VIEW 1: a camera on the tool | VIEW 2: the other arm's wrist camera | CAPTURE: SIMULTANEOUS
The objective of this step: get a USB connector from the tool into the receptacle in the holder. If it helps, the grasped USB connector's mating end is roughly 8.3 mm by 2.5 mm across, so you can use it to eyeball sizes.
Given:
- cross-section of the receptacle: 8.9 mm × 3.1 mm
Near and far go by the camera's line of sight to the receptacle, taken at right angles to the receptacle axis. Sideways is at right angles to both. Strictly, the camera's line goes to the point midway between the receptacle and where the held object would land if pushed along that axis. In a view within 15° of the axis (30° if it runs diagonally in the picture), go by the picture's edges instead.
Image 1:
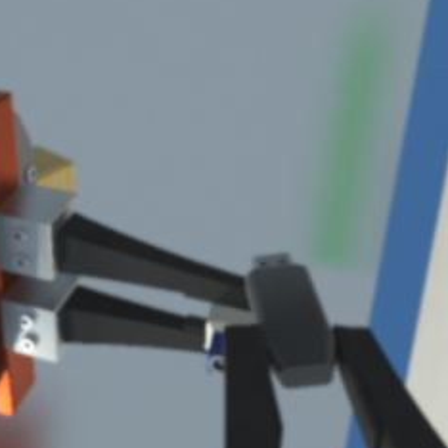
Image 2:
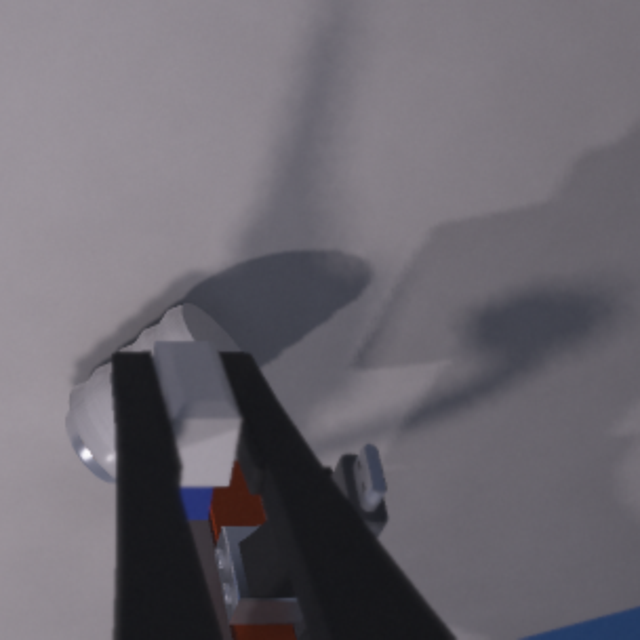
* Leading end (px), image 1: (270, 259)
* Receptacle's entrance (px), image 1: (232, 367)
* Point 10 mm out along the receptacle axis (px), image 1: (226, 400)
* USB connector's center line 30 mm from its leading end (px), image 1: (301, 359)
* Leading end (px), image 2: (374, 467)
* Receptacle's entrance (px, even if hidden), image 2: (179, 487)
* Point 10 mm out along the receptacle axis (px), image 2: (173, 529)
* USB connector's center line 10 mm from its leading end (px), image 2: (359, 495)
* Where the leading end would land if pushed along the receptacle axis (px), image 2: (379, 452)
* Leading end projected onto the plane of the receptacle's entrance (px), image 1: (271, 249)
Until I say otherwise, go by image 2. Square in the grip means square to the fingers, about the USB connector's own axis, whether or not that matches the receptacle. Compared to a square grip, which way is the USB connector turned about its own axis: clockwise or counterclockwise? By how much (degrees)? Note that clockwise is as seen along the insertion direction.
Counterclockwise, 9.0°
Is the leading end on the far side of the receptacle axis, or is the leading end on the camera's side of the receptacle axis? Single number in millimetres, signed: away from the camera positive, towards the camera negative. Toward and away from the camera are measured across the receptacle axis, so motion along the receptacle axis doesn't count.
20.7
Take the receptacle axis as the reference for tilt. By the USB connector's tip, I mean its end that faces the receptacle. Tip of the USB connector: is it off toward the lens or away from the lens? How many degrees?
Toward the lens, 12.9°
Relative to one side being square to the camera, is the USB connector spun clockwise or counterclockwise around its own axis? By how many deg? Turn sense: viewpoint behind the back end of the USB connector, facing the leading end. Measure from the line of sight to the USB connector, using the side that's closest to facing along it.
Clockwise, 33.2°
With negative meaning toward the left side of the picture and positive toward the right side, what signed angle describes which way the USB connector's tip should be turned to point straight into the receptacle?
-3.7°
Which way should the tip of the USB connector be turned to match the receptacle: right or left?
Left
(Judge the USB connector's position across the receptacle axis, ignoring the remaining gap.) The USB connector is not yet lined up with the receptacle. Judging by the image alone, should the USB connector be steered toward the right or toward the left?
Toward the left
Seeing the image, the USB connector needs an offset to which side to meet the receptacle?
The left
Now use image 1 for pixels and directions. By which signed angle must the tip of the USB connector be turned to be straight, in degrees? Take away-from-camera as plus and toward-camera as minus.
-3.4°
